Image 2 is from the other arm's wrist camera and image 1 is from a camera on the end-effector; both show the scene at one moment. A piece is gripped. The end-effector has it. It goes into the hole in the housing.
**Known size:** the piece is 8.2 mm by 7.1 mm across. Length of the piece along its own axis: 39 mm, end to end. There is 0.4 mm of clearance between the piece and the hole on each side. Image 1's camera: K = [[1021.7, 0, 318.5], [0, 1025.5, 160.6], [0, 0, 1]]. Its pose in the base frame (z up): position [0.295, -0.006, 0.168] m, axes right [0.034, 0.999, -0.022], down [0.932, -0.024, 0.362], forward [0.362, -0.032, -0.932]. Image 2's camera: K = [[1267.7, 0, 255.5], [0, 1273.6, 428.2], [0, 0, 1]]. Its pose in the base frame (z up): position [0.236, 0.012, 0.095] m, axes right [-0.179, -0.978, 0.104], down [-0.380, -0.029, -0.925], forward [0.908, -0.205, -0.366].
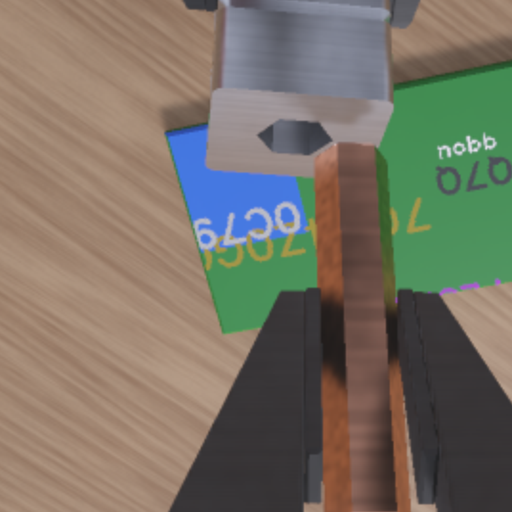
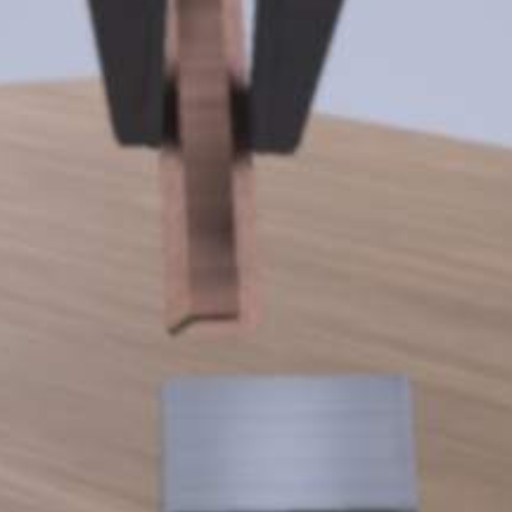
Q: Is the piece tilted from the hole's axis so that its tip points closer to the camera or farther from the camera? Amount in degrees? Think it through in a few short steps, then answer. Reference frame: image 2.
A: Tip at (215, 335)
30 mm back along its center line: (199, 25)
If it were straight, that would be at (209, 25)
The difference has a component of 0.4 px closer to the camera
At about 6.74 px/mm, that's 0.4 / 6.74 = 0.1 mm
Its rear end leans asin(0.1 / 30) = 0° that way
Answer: 0°

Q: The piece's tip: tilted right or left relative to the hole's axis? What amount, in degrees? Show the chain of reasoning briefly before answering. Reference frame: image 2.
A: Tip at (215, 335)
30 mm back along its center line: (199, 25)
If it were straight, that would be at (209, 25)
The difference has a component of 10.8 px left
At about 11.07 px/mm, that's 10.8 / 11.07 = 1.0 mm
Its rear end leans asin(1.0 / 30) = 2° that way, so its tip points right
Answer: 2° right

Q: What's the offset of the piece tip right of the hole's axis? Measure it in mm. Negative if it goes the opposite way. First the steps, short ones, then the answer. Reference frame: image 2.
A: Tip at (215, 335), hole at (281, 414)
Gap along the axis ≈ 5.1 mm
Pushed straight in, it lands at (216, 393)
Its miss has a component of 64.1 px left
Scale that way ≈ 11.88 px/mm
Offset = 64.1 / 11.88 = 5.4 mm
Answer: -5.4

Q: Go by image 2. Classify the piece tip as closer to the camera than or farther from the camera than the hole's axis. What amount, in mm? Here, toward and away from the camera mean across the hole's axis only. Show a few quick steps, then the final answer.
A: Image 2: tip at (215, 335), hole at (281, 414)
Image 1: tip at (350, 156), hole at (295, 137)
Let g be the gap along the axis, d the offset away from image 2's camera, and s the offset to the right in image 2
s ≈ -5.4 mm
In image 2 it looks 6.7 mm out along the axis: 0.95 g - 0.31 d - 0.01 s = 6.7
In image 1 it looks 1.9 mm out along the axis: 0.86 g + 0.5 d - 0.07 s = 1.9
Solving: g = 5.1 mm, d = -5.8 mm
Answer: 5.8 mm closer
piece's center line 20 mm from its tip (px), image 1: (358, 329)
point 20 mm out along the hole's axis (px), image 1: (292, 299)
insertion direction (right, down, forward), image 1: [0.00, -0.88, 0.48]
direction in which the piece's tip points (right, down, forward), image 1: [-0.03, -0.88, 0.48]
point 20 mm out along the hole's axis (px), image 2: (274, 204)
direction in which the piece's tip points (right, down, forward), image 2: [0.06, 0.95, -0.30]
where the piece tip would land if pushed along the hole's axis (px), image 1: (349, 116)
